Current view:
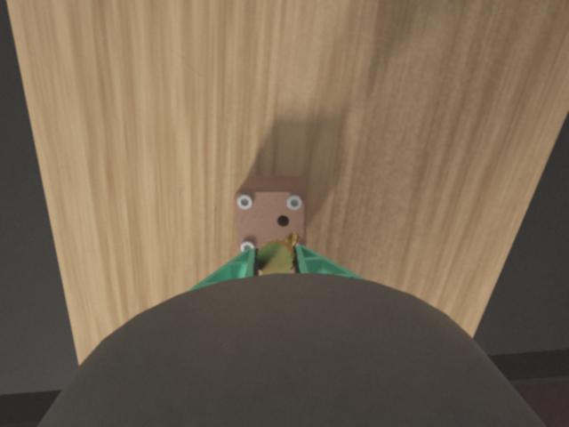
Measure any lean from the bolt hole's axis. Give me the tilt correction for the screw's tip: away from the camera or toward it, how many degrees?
Toward the camera, 9°
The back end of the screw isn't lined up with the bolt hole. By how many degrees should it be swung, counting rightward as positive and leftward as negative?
+12°
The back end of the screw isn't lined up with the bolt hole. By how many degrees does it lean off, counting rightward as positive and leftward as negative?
-12°
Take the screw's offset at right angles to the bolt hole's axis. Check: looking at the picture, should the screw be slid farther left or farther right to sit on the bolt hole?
Farther left
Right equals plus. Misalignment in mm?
5 mm
